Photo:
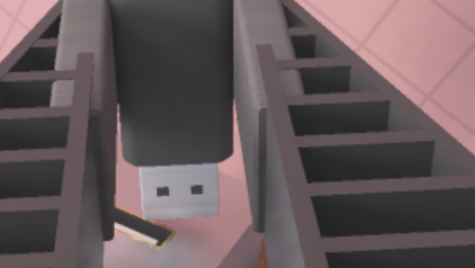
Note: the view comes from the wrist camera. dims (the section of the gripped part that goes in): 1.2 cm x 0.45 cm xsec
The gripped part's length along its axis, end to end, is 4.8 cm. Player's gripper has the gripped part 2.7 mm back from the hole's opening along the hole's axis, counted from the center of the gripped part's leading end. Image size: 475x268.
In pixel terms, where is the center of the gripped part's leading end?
(180, 210)

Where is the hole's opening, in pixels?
(132, 224)

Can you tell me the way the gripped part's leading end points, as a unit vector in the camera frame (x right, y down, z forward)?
[0.02, 0.83, 0.56]

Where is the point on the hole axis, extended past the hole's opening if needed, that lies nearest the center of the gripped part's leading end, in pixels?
(134, 211)

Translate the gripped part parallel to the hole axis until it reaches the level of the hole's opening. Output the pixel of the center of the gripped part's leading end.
(178, 223)

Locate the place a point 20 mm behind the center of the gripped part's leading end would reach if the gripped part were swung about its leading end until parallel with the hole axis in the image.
(200, 103)

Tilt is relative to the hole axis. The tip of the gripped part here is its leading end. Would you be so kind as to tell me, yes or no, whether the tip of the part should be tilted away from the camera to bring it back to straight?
No

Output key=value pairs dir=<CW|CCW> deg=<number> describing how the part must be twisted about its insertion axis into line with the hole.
dir=CW deg=28

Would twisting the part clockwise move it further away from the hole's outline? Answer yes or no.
No

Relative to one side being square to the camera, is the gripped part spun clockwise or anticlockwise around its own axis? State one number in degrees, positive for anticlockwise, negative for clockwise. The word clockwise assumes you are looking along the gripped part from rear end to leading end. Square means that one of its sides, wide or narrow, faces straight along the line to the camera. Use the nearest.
1

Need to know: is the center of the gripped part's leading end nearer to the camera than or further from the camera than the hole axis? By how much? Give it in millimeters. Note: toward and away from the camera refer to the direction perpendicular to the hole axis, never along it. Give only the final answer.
2 mm further

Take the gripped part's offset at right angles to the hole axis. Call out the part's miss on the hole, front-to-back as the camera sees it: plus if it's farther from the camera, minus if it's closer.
+2 mm

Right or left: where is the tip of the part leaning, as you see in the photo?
right

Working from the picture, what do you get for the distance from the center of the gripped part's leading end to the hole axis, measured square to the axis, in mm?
7
